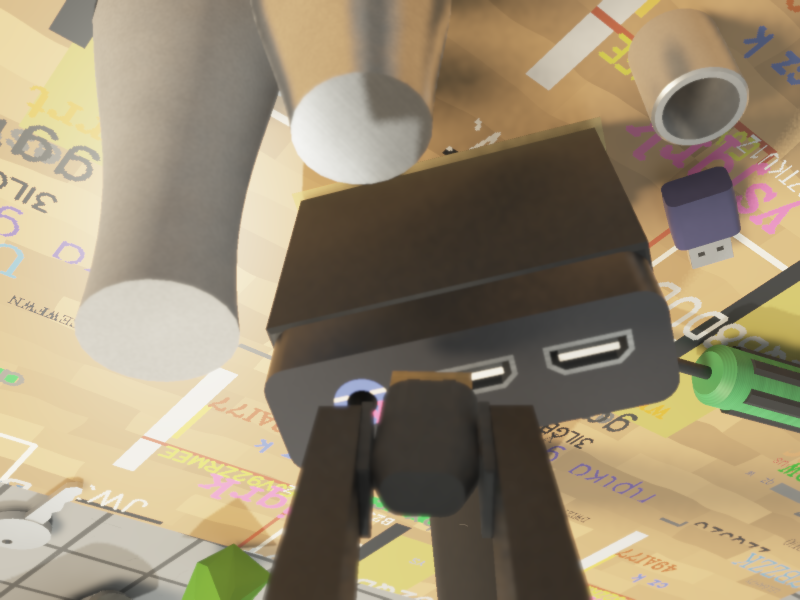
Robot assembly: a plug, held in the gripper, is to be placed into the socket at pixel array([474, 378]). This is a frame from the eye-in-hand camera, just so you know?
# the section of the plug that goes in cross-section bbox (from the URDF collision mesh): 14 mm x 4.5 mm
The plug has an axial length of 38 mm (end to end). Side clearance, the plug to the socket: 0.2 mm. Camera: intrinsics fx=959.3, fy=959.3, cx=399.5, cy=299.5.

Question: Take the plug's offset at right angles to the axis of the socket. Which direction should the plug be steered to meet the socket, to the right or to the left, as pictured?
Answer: It should be steered to the right.
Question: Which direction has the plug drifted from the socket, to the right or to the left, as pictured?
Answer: It has drifted to the left.
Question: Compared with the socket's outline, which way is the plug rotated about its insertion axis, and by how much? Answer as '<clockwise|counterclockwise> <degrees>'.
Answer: clockwise 14
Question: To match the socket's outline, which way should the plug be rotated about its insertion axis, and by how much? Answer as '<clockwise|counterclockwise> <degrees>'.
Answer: counterclockwise 14
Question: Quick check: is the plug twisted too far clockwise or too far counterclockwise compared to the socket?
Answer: clockwise
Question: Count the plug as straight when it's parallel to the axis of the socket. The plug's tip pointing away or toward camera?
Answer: away
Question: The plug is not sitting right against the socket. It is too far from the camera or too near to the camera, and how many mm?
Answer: Too near to the camera, by 6 mm.
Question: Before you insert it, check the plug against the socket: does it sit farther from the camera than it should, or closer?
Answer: Closer
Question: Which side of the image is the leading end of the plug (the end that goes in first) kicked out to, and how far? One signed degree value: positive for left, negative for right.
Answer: -2°
